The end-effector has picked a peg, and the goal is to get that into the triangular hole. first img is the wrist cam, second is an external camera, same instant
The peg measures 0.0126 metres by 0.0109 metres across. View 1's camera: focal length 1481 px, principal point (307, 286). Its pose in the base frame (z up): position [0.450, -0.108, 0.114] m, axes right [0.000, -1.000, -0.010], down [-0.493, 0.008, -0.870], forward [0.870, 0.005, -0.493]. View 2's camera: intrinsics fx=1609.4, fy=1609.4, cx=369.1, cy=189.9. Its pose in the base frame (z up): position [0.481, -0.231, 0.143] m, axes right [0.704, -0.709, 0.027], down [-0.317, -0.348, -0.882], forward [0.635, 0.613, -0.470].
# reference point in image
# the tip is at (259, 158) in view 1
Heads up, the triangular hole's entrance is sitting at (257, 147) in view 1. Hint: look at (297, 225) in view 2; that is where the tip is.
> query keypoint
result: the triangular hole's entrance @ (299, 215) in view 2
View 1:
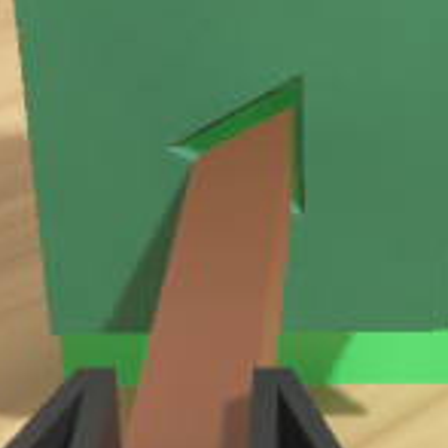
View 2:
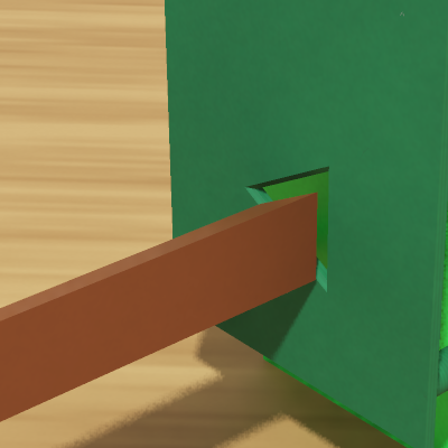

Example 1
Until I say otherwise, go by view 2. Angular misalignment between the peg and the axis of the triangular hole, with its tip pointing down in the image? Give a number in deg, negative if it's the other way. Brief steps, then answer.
Tip at (297, 225)
30 mm back along its center line: (98, 308)
If it were straight, that would be at (104, 312)
The difference has a component of 5.8 px up in the image
At about 8.75 px/mm, that's 5.8 / 8.75 = 0.7 mm
Its rear end leans asin(0.7 / 30) = 1° that way, so its tip points down in the image
Answer: +1

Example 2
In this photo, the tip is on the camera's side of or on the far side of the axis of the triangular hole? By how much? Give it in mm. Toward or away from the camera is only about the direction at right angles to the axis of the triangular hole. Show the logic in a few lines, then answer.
View 2: tip at (297, 225), triangular hole at (299, 215)
View 1: tip at (259, 158), triangular hole at (257, 147)
Let g be the gap along the axis, d the offset away from view 2's camera, and s the offset downward in view 2
s ≈ 1.0 mm
In view 2 it looks 0.7 mm out along the axis: 0.8 g + 0.6 d = 0.7
In view 1 it looks 0.3 mm across the axis (right is positive): -0.74 d + 0.68 s = 0.3
Solving: g = 0.5 mm, d = 0.5 mm
Answer: far side, 0.5 mm

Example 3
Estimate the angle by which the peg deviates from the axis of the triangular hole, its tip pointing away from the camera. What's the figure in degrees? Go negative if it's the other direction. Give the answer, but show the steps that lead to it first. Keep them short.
If it were straight, the peg would be seen about 53° from end-on
It's seen about 55° from end-on
Its rear end leans 55 - 53 = 2° away from the camera, so its tip points towards the camera
Answer: -2

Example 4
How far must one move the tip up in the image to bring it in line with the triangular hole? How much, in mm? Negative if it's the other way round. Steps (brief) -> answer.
Tip at (297, 225), triangular hole at (299, 215)
Gap along the axis ≈ 0.4 mm
Pushed straight in, it lands at (300, 224)
Its miss has a component of 8.1 px down in the image
Scale that way ≈ 7.94 px/mm
Offset = 8.1 / 7.94 = 1.0 mm
Answer: +1.0

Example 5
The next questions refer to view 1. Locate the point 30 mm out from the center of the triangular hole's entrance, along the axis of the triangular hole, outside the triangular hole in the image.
(248, 277)

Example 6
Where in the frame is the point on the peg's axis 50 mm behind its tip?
(218, 409)

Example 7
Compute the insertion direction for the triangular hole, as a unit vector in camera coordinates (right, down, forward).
[0.00, -0.49, 0.87]

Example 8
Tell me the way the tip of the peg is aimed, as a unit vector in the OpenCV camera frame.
[0.04, -0.49, 0.87]

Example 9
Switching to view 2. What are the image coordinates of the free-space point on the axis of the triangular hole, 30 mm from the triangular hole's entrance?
(106, 301)

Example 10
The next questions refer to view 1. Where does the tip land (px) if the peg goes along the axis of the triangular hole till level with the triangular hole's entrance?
(259, 157)
